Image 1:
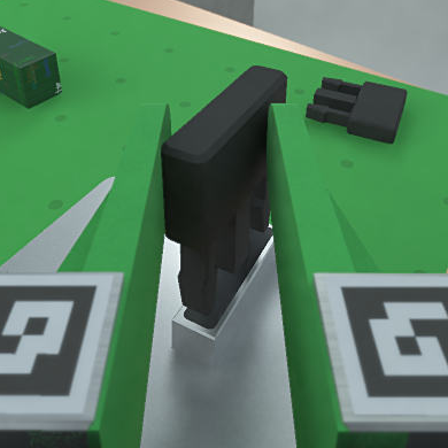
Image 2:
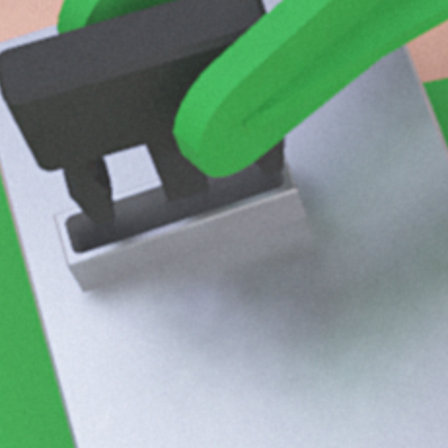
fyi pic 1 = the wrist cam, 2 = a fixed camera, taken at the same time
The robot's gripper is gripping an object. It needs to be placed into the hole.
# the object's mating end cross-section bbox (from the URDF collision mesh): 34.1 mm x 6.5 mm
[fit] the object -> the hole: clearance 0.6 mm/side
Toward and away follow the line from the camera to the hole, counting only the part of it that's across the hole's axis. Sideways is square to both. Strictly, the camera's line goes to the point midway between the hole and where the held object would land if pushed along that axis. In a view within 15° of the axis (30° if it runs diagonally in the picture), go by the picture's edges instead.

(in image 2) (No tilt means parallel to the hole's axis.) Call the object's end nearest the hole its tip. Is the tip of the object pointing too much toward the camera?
No
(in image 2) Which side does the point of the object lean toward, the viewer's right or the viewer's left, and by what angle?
The viewer's left, 2°
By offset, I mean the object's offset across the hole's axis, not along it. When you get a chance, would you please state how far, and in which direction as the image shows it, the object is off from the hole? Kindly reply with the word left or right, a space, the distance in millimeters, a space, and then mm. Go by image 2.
right 2.9 mm
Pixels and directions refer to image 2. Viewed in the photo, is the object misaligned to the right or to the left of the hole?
Right
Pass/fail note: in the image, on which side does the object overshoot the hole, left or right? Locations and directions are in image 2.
Right
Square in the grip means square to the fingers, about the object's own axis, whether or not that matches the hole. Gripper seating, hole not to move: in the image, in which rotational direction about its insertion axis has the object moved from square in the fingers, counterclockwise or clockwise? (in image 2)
Clockwise
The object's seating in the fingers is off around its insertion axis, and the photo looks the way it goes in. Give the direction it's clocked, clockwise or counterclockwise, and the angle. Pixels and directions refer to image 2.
clockwise, 28°
